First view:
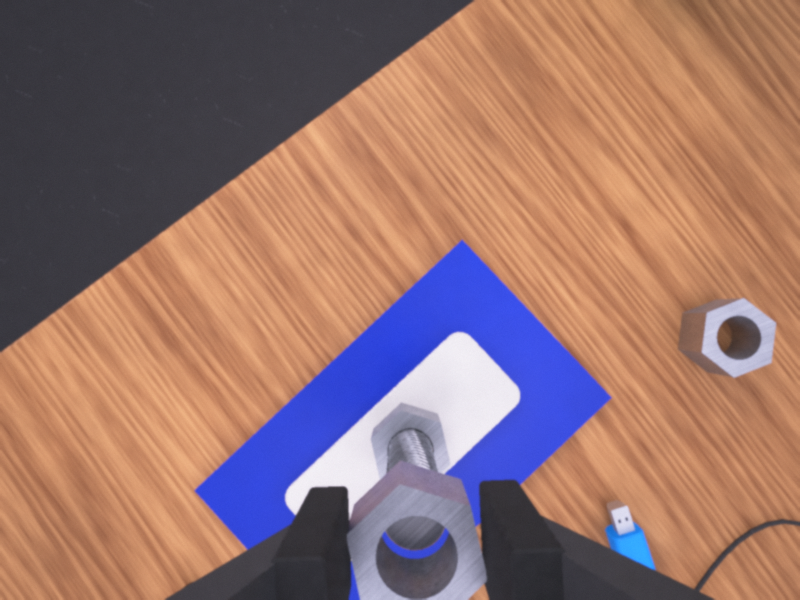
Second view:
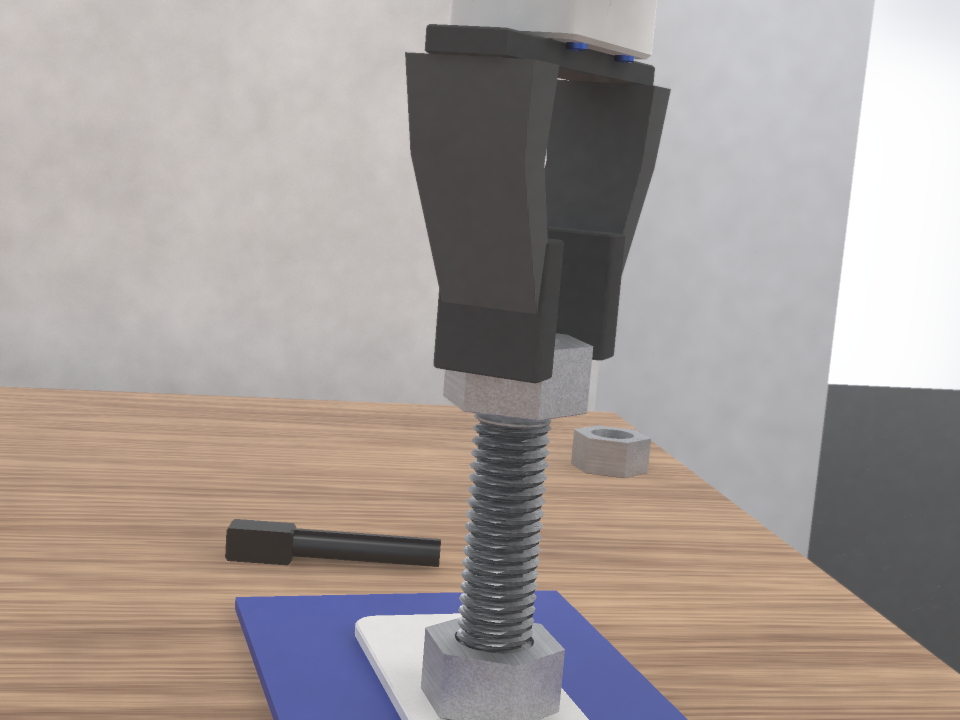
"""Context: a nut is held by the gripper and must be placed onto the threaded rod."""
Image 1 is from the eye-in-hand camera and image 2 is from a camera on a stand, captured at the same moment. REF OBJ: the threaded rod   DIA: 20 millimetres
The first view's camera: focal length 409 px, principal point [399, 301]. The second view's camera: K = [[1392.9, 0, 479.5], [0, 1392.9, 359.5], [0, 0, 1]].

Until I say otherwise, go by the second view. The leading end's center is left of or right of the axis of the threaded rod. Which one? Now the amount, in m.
0.0000 m
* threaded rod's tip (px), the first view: [414, 518]
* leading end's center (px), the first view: [414, 522]
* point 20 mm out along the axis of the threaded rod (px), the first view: [416, 558]
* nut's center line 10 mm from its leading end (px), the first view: [415, 541]
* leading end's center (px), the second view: [514, 405]
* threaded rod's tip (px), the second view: [513, 414]
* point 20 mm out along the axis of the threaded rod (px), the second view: [520, 336]
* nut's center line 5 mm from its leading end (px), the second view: [515, 385]
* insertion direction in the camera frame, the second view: [-0.08, 0.98, 0.16]
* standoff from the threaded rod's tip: 0.0024 m
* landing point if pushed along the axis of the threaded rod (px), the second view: [513, 414]
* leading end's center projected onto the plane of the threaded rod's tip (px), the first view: [414, 518]
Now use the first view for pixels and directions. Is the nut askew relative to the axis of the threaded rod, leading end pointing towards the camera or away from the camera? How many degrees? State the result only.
0°
